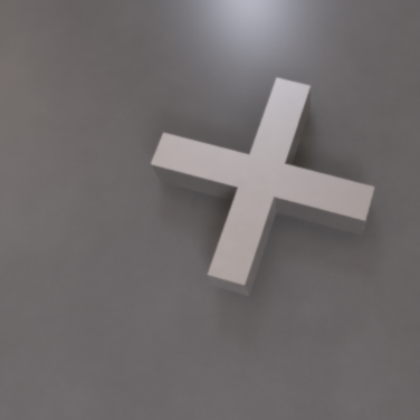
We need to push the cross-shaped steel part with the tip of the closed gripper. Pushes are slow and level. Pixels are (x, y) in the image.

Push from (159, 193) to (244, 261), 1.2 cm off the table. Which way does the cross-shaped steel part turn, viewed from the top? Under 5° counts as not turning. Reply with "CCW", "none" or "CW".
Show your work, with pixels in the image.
In the image, it goes mostly right.
The center of mass is at (263, 184).
The push's line passes below the center of mass.
Pushing right, below the center of mass, turns it counterclockwise.
Answer: CCW
